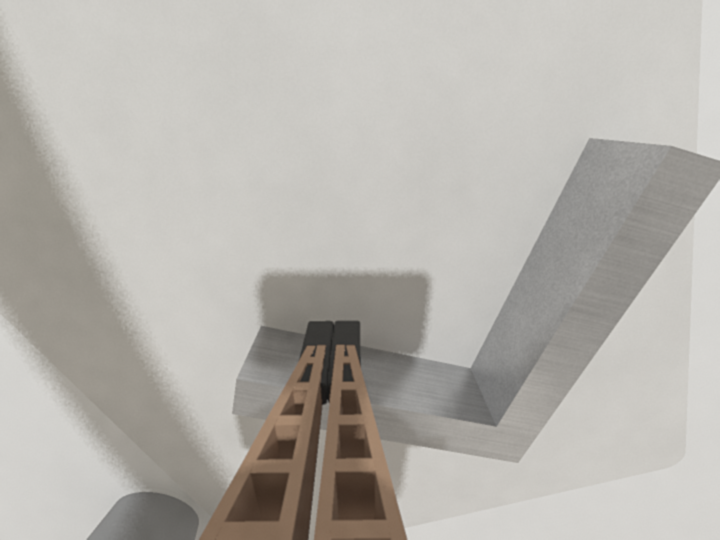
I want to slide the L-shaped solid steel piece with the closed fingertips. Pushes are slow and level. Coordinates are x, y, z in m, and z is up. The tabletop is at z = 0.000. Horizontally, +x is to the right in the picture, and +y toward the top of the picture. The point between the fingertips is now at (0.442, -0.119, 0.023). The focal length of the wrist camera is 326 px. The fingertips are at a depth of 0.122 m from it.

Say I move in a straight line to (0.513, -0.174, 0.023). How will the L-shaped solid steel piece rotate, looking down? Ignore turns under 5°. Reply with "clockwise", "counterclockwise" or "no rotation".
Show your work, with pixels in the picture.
The push goes from (334, 329) to (495, 430).
In the picture, it goes mostly right.
The center of mass is at (462, 350). Projected to the push's height, it's at (466, 360).
The push's line passes below the center of mass.
Pushing right, below the center of mass, turns it counterclockwise.
Answer: counterclockwise

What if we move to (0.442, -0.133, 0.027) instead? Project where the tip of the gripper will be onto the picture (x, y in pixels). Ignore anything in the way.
(335, 366)

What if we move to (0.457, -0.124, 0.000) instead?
(370, 307)

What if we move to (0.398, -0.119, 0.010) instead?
(228, 311)

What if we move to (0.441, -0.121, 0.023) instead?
(331, 333)
